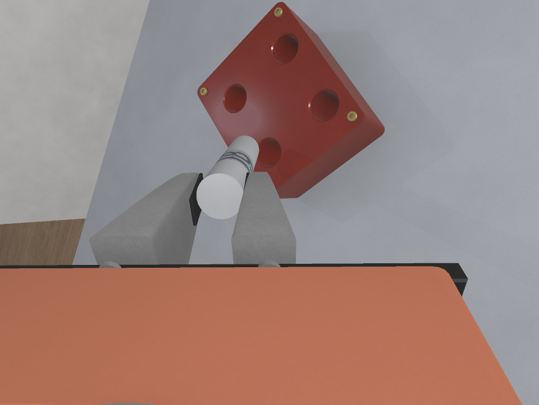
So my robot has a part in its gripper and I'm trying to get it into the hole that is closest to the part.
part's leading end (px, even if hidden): (245, 149)
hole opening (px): (268, 152)
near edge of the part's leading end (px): (257, 150)
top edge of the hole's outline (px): (270, 139)
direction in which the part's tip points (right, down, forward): [0.03, -0.31, 0.95]
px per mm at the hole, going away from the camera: 1.5
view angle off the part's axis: 11°
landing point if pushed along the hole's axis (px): (262, 152)
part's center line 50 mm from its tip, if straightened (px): (180, 138)

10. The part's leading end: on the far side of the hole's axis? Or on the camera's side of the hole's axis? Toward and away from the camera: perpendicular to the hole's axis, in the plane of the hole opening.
far side

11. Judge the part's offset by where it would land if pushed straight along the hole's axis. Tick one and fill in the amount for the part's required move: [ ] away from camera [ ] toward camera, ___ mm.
Toward camera, 3.5 mm

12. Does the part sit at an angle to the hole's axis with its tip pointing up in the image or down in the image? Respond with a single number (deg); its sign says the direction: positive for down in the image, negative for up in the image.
-11

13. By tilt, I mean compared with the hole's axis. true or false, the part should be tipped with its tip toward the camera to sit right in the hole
true

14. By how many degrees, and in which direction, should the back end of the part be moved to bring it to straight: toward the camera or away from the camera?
30°, away from the camera
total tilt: 32°
